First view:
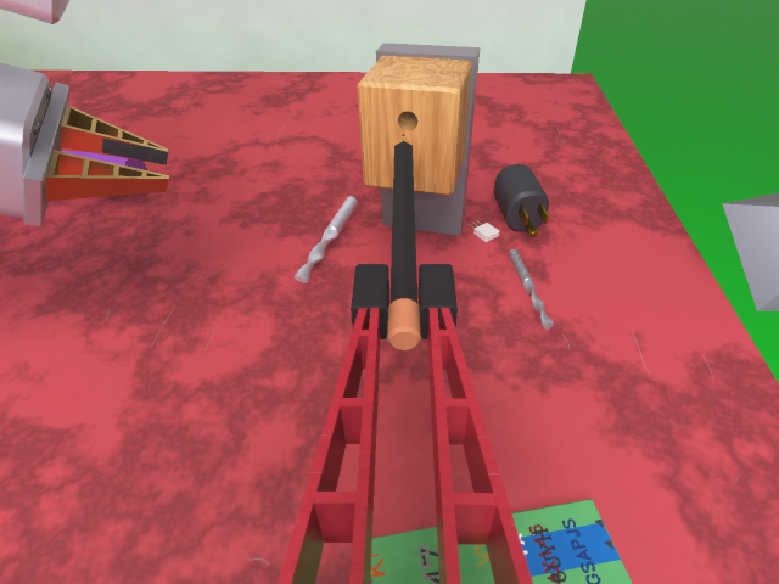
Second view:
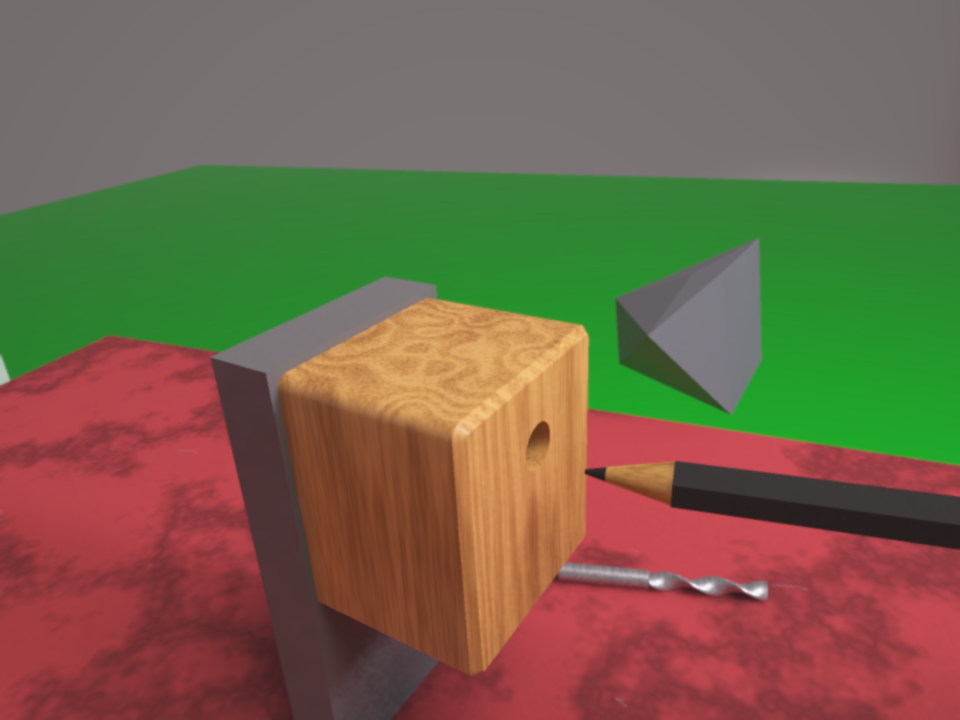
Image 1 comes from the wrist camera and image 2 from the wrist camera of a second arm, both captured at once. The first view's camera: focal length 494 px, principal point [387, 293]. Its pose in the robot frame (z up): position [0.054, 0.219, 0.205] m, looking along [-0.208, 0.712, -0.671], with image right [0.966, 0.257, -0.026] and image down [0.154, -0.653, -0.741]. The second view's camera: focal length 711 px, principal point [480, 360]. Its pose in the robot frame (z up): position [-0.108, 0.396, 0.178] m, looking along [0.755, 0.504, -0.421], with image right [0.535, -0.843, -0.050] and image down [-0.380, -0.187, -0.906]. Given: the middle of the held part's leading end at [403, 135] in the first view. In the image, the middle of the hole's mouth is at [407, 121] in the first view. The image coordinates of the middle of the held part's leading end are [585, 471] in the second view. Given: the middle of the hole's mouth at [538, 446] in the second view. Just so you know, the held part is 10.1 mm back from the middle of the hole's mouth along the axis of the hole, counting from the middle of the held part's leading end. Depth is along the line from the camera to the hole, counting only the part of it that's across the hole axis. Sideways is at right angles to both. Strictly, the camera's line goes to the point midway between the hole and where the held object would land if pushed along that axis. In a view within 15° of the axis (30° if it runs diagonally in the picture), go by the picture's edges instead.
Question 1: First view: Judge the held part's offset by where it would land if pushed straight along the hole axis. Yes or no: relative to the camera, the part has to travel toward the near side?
Yes
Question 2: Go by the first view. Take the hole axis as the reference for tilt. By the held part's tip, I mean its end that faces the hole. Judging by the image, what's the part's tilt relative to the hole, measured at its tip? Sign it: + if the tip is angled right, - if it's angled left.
-12°
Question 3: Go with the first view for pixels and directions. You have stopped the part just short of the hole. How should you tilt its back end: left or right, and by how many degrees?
Left, 12°
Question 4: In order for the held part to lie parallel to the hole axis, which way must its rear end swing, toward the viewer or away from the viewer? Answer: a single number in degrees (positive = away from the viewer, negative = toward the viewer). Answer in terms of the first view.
7
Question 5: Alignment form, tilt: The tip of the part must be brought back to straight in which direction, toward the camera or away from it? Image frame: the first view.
The tip must be brought back 7° toward the camera.
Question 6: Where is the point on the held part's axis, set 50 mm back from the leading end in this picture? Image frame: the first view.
[403, 186]
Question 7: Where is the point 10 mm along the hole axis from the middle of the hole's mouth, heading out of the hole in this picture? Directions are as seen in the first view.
[403, 129]
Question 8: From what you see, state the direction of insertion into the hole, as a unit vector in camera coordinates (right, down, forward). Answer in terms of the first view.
[0.26, -0.65, 0.71]
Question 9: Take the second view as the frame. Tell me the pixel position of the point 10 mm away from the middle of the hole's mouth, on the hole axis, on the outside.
[584, 459]
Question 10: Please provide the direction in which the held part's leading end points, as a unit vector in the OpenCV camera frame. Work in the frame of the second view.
[-0.95, -0.09, 0.32]
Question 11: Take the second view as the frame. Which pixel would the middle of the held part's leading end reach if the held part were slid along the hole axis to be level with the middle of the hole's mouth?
[538, 458]
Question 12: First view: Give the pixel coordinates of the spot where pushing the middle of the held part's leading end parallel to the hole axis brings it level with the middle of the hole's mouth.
[408, 126]
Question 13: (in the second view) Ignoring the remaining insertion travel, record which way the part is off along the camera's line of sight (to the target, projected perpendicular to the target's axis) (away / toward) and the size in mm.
Away, 1.8 mm
